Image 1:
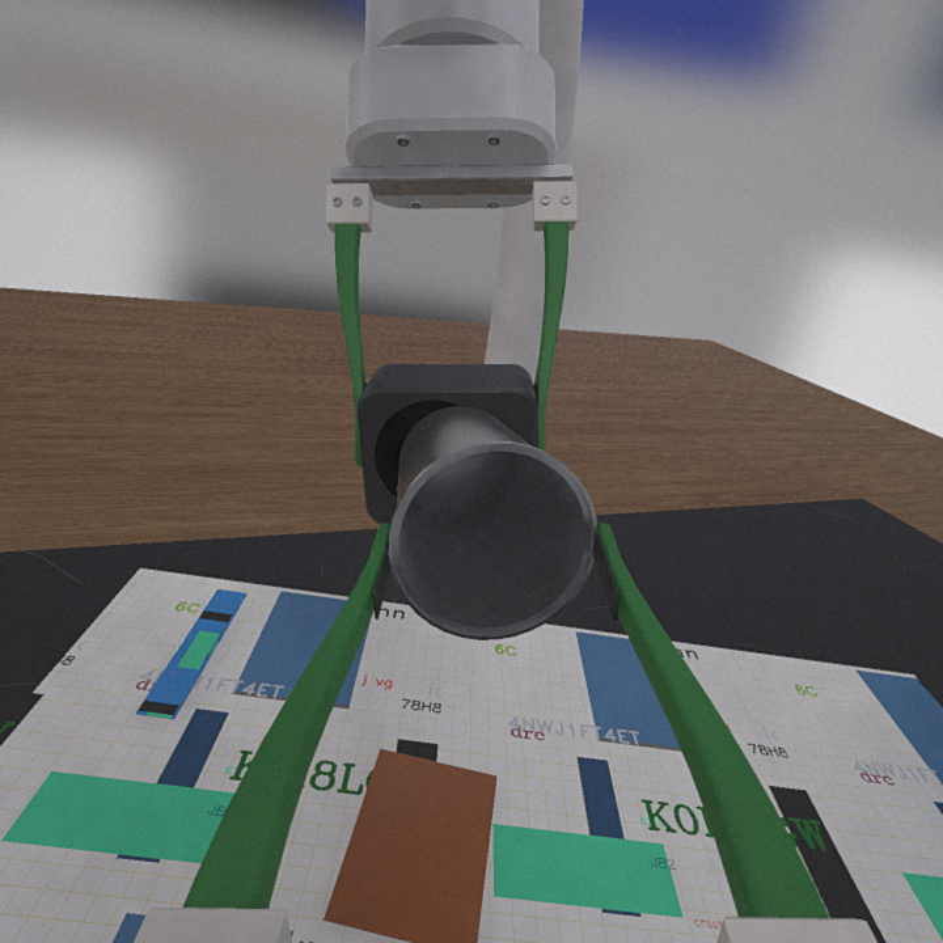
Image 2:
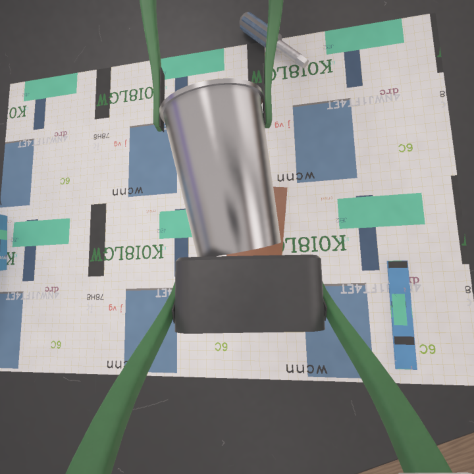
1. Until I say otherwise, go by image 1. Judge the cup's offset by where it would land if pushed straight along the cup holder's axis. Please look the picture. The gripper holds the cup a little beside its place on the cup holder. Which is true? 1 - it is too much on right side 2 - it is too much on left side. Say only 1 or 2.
1
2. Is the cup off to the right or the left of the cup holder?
It's off to the right.
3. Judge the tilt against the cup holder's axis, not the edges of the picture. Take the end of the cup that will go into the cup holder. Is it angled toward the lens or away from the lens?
Away from the lens
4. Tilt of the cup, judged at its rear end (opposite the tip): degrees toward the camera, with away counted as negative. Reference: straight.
10°
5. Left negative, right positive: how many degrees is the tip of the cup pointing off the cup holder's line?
-8°
